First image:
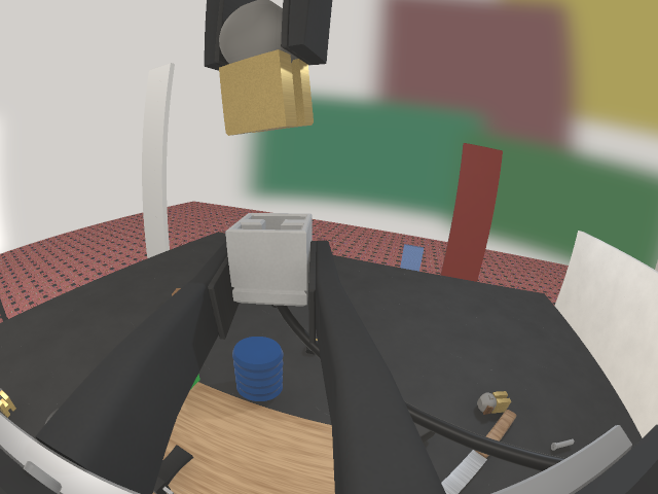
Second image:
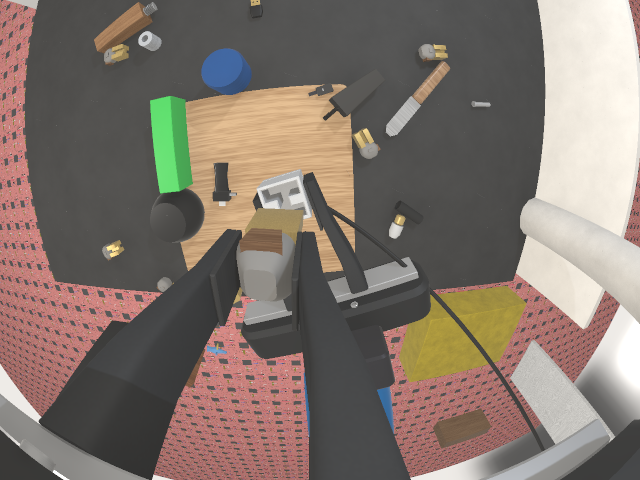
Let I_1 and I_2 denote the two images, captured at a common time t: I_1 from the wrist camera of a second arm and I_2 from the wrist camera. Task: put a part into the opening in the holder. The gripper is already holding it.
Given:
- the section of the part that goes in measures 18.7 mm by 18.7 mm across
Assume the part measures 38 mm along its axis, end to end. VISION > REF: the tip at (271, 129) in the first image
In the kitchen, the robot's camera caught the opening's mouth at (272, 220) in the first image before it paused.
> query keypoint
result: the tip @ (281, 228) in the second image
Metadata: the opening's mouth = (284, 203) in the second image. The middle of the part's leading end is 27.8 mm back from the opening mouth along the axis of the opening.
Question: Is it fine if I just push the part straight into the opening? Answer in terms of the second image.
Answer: Not yet. Tilt the part's rear end 2.2° to the right and 7.0° nearer to the camera, pivoting on its tip. Turn it 18.0° anticlockwise, as seen from its rear end. Shift the part 2 mm to the left and 2 mm nearer to the camera. Then push it straight in.
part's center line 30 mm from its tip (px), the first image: (262, 32)
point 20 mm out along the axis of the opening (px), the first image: (271, 156)
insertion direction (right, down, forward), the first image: [-0.01, 0.95, 0.30]
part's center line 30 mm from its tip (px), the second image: (265, 270)
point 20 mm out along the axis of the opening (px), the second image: (279, 216)
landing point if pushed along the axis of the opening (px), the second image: (287, 208)
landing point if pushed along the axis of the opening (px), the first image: (273, 223)
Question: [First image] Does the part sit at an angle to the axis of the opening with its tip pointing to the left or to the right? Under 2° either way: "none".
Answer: right
